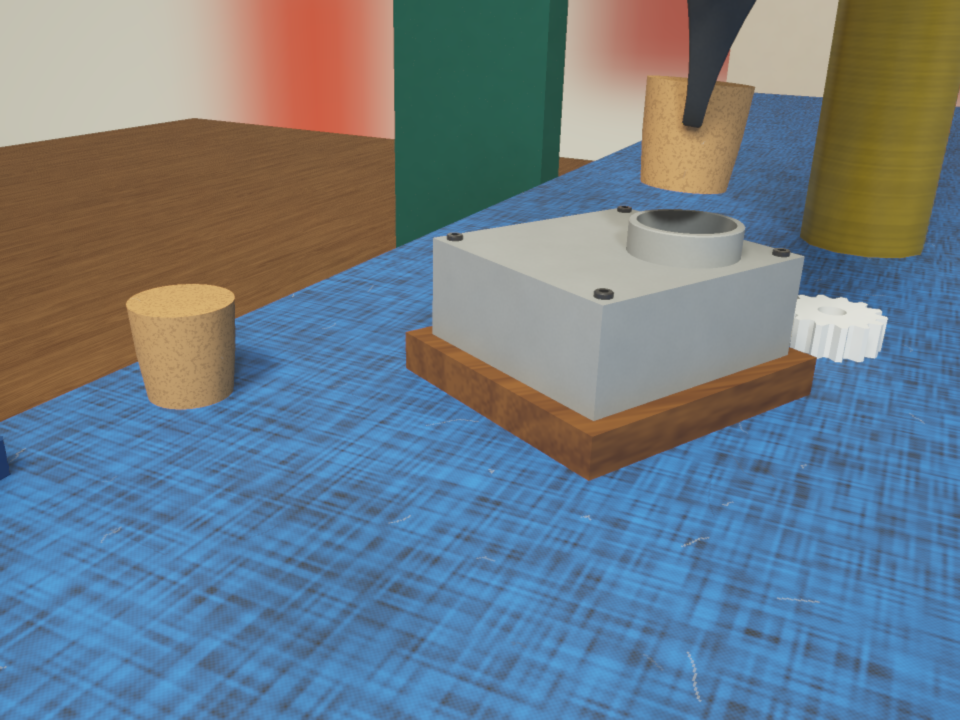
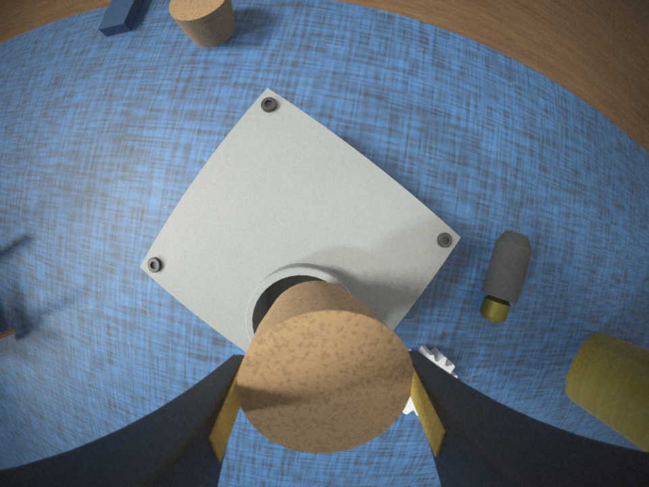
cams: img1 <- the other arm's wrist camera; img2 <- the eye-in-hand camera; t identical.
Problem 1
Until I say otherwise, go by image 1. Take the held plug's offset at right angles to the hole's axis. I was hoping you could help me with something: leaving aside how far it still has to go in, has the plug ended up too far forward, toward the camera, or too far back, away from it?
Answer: back
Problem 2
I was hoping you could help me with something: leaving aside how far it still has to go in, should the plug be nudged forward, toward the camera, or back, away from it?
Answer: forward
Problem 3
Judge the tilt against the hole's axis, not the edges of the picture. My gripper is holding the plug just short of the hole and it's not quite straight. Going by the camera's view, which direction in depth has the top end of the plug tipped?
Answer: Away from the camera
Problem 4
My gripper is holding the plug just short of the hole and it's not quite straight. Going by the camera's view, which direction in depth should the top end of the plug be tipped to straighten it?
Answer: Toward the camera
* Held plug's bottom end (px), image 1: (682,185)
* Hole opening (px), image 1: (686,221)
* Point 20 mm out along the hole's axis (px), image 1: (693,161)
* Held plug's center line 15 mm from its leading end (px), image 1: (690,140)
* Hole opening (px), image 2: (301,324)
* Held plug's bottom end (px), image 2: (315,327)
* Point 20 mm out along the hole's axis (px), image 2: (300,348)
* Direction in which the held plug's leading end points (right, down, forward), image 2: [-0.10, -0.11, 0.99]
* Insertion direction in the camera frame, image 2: [-0.06, -0.06, 1.00]
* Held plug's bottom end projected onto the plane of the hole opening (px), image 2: (314,316)
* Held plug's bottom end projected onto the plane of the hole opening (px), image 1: (679,218)
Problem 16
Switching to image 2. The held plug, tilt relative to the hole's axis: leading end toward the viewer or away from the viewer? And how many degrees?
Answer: Toward, 3.0 deg
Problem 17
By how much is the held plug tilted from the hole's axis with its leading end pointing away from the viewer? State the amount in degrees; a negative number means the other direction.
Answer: -3.0
